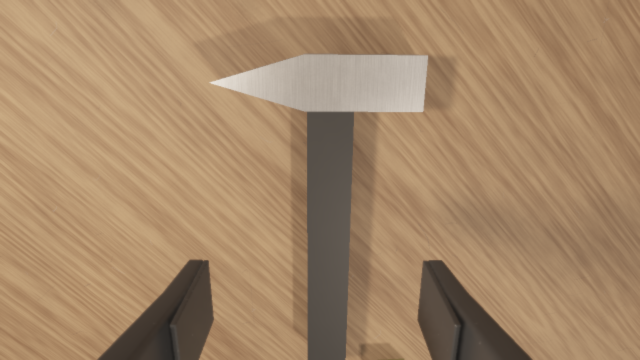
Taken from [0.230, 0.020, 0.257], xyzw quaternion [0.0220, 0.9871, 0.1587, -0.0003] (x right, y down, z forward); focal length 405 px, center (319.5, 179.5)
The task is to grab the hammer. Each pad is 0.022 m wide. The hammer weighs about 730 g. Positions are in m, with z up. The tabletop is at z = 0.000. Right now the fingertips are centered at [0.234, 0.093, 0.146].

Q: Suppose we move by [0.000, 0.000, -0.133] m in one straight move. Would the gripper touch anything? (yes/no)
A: no

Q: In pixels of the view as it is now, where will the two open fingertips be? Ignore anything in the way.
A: [263, 169] and [368, 169]

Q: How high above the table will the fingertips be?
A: 0.013 m

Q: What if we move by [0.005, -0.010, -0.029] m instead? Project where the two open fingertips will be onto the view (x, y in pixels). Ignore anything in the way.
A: [212, 224] and [387, 225]

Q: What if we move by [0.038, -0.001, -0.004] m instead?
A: [97, 285] and [300, 286]

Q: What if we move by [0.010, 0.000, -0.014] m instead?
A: [192, 268] and [380, 268]

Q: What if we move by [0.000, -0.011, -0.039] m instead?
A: [232, 209] and [397, 210]

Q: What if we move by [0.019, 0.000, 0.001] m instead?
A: [149, 295] and [359, 295]

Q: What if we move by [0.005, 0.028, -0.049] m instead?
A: [235, 282] and [380, 282]
